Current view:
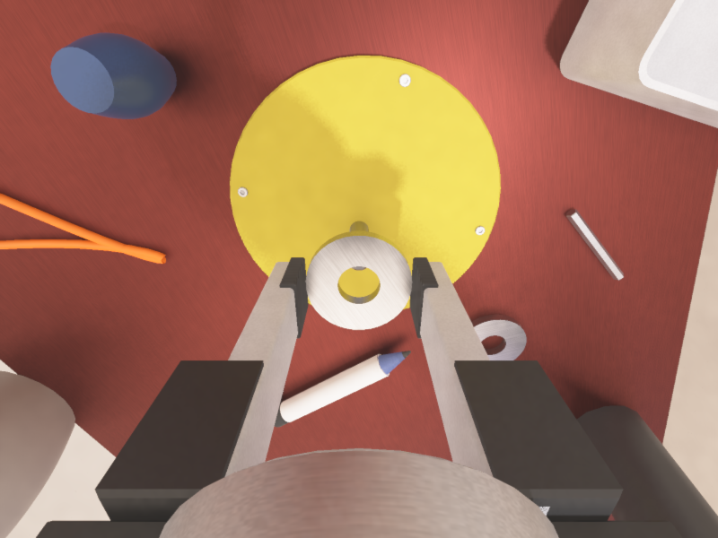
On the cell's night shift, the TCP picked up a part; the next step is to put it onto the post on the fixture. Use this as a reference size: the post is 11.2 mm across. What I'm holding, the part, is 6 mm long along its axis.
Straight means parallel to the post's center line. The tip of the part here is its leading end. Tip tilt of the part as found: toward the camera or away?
As found, the tip is tilted 6° away from the camera.
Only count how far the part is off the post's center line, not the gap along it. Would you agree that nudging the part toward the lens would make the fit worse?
No
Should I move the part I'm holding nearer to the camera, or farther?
I should move it nearer.
